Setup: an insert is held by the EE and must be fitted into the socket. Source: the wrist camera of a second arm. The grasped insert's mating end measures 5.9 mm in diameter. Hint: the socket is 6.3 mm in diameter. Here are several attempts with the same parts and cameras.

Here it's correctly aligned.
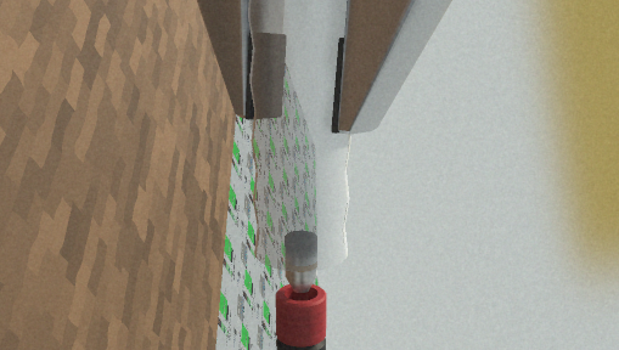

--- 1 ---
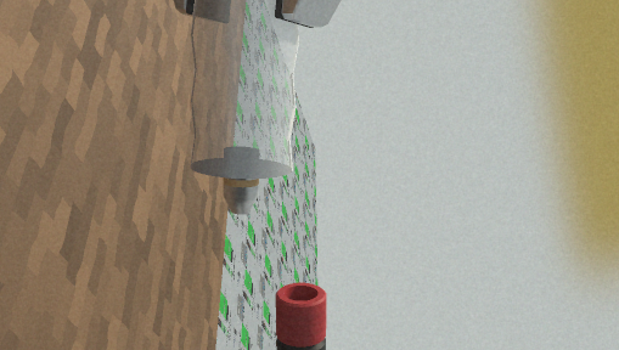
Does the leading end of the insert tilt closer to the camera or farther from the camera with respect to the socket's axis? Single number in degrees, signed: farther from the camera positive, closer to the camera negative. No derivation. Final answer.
-5
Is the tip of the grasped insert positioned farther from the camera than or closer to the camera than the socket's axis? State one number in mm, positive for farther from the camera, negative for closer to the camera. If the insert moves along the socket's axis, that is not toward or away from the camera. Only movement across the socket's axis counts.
-5
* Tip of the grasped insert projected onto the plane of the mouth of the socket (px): (243, 307)

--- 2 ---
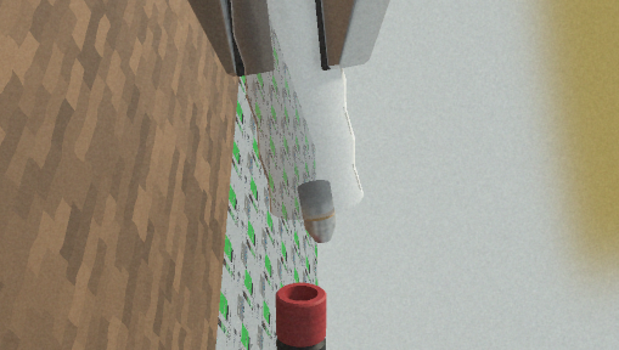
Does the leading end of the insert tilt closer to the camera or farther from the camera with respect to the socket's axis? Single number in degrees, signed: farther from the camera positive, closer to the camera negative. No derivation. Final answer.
+1
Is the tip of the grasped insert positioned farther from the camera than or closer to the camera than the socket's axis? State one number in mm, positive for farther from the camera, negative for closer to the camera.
+2
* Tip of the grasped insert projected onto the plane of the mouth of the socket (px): (322, 288)

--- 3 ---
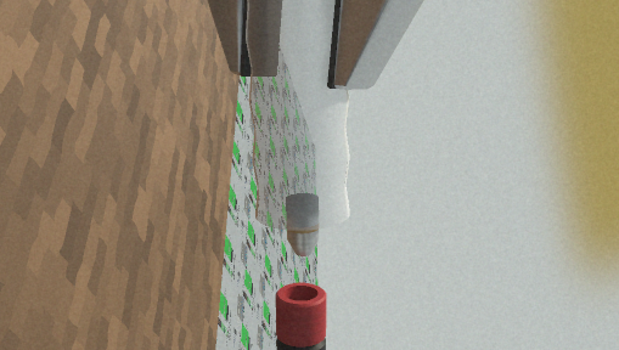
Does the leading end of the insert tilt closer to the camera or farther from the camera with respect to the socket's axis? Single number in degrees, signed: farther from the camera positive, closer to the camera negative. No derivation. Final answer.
-1
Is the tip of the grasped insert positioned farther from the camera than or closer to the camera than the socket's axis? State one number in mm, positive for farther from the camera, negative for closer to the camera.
+1
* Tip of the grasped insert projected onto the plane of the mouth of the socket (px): (303, 290)
